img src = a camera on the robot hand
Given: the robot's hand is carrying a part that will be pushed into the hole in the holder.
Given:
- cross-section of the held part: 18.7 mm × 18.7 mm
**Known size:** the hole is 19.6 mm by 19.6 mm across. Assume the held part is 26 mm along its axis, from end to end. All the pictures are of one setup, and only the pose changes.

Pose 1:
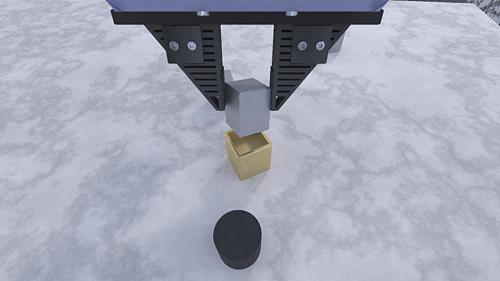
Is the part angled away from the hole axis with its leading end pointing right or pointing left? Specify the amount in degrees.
2° left

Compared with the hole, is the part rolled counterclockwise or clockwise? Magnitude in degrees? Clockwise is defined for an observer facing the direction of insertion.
3° counterclockwise

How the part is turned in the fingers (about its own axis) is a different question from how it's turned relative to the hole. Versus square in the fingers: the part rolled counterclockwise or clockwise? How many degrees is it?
28° counterclockwise

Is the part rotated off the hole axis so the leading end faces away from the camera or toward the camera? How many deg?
17° toward

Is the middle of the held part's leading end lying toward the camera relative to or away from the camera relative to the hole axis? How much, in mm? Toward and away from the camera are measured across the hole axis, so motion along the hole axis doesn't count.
0.0 mm

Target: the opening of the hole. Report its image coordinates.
[247, 138]

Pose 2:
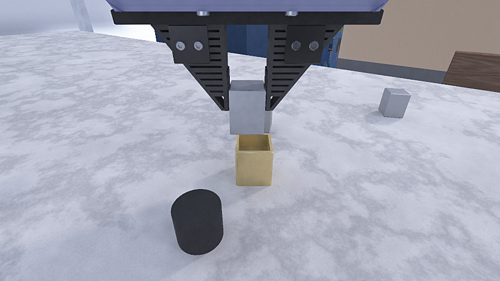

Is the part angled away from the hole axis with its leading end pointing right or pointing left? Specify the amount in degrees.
1° left

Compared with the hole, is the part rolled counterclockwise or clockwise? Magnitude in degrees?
0°

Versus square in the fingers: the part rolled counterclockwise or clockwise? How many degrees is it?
0°

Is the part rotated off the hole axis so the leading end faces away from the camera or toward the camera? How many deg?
2° toward

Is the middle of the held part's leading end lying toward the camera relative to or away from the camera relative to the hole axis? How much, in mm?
6.4 mm toward

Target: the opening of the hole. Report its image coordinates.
[253, 142]

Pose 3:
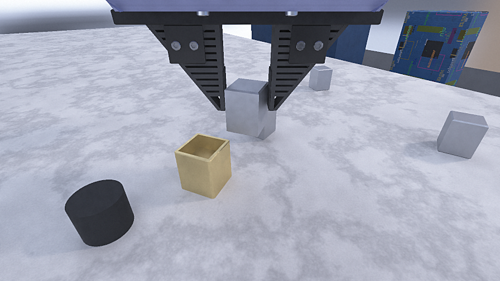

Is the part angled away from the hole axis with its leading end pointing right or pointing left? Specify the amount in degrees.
1° left

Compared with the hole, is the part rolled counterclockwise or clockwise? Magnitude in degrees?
3° counterclockwise

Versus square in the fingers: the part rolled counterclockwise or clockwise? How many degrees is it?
20° clockwise

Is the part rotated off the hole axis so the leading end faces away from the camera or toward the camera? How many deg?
2° away

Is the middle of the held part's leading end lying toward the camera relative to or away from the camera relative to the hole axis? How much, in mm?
7.0 mm away

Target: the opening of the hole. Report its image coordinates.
[202, 145]

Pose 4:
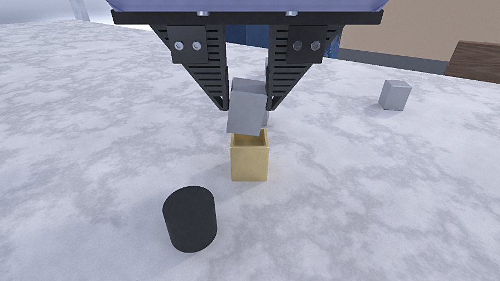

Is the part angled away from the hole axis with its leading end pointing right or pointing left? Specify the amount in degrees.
8° left

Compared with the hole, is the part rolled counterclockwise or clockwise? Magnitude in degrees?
0°

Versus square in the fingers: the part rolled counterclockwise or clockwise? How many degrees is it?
0°

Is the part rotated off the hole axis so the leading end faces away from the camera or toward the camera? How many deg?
4° away

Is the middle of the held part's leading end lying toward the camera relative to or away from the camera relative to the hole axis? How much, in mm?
2.6 mm toward

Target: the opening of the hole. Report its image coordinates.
[249, 136]

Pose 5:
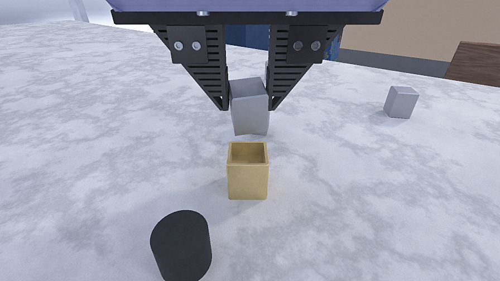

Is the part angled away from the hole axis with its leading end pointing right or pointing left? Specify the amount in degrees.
2° right

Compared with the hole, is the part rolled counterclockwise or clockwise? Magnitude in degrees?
10° counterclockwise

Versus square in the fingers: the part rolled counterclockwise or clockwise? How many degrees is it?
10° counterclockwise

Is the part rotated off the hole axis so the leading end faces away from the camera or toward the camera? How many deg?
13° away

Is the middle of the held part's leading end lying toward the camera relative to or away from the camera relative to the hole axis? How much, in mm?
13.3 mm away

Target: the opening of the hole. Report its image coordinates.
[247, 152]

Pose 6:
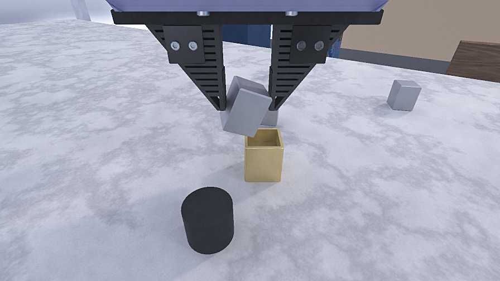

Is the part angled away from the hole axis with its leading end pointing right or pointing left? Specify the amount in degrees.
23° left

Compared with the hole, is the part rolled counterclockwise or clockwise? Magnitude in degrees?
12° counterclockwise

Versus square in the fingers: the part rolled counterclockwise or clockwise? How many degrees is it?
12° counterclockwise

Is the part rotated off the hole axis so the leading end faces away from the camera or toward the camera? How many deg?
2° toward

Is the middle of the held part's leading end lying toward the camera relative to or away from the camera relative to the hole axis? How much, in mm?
3.2 mm toward

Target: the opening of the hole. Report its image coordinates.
[263, 137]

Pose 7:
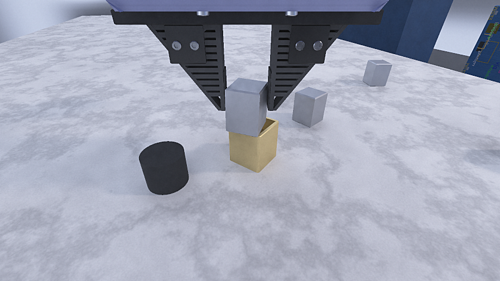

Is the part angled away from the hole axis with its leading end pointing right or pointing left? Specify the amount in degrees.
2° left

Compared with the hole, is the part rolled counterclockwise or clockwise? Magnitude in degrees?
17° counterclockwise

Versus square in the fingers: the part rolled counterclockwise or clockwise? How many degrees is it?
18° clockwise

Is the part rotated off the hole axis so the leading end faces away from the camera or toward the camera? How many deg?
1° away

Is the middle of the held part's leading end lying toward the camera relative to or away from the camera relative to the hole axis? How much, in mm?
5.8 mm toward

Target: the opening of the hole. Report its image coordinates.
[253, 122]

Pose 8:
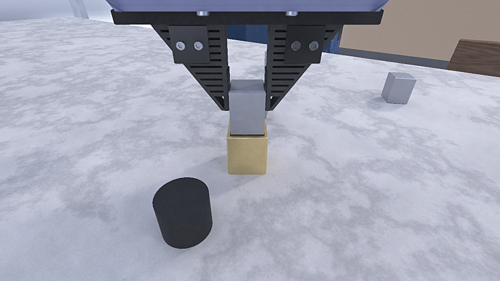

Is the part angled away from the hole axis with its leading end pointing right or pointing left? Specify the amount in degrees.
0°

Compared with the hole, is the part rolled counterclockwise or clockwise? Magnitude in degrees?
0°

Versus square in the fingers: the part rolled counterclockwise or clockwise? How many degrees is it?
0°

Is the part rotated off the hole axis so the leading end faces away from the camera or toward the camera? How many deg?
0°

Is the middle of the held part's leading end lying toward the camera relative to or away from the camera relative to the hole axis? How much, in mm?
0.0 mm

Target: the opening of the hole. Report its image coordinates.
[247, 127]
